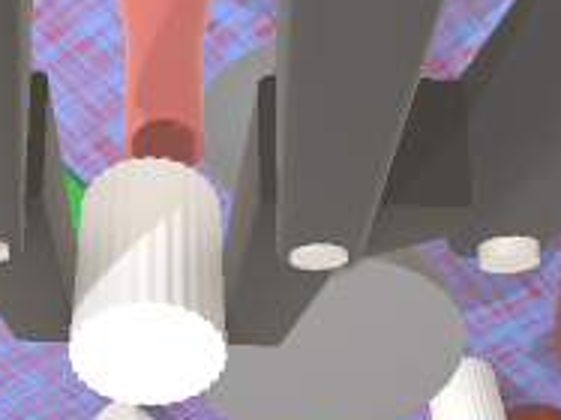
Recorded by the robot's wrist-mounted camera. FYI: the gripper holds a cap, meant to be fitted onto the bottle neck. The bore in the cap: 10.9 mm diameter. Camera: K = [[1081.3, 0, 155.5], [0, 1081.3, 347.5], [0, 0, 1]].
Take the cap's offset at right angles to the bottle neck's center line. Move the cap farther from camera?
No
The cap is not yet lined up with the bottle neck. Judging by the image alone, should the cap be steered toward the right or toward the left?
Toward the right
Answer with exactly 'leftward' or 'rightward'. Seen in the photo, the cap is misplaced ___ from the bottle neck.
leftward
